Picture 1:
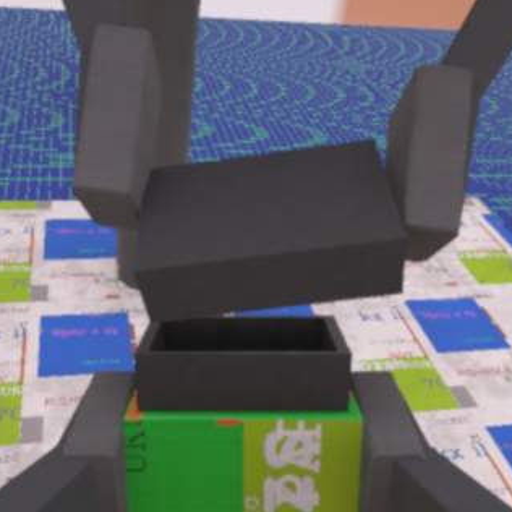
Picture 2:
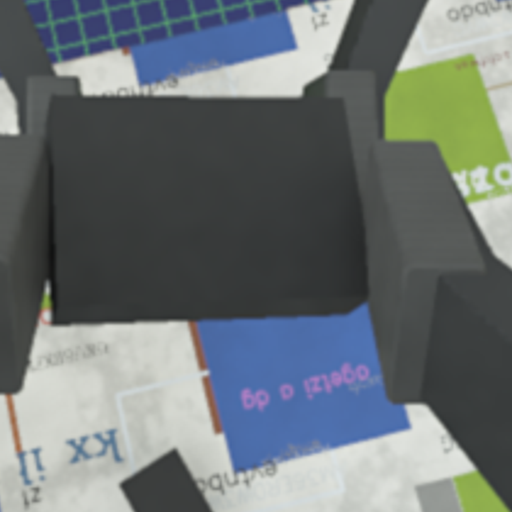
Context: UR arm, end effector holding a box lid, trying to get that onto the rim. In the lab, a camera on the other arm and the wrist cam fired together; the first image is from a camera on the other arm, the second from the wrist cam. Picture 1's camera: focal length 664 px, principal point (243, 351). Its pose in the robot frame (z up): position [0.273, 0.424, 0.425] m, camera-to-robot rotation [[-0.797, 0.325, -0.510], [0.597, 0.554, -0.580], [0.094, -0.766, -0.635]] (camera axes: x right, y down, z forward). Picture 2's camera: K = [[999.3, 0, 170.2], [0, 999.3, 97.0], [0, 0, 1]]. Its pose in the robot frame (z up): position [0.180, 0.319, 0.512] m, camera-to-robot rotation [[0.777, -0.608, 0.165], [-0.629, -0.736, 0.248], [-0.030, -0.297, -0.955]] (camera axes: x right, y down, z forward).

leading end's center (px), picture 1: (269, 254)
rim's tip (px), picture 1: (243, 332)
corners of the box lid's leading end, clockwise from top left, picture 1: (159, 220), (373, 193), (402, 295), (150, 324)
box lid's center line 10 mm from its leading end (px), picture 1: (264, 212)
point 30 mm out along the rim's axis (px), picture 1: (243, 185)
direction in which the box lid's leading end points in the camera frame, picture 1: [0.13, 0.67, 0.73]
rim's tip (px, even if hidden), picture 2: (214, 220)
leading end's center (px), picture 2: (193, 221)
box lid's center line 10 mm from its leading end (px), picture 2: (207, 199)
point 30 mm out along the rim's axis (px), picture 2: (238, 258)
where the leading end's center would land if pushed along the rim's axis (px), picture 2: (184, 203)
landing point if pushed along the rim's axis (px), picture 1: (268, 337)
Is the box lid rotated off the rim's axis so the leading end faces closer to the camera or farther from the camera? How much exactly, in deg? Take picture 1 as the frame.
farther, 29°
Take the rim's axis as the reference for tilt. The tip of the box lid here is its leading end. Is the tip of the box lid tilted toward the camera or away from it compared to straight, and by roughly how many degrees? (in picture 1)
Away from the camera, 29°
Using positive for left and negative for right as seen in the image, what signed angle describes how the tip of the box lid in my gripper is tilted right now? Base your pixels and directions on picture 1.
-7°
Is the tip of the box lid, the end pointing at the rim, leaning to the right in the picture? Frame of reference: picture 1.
Yes
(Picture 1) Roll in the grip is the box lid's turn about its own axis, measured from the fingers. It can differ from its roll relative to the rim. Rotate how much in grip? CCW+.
-6°
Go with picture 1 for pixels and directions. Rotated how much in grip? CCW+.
+6°
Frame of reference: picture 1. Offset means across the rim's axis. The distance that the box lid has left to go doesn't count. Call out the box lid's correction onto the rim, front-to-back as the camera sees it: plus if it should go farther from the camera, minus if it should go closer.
+3.1 mm
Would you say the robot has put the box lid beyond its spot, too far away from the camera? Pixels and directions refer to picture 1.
No
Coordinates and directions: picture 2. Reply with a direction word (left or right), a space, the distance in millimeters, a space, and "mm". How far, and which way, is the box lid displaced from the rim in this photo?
left 5.3 mm
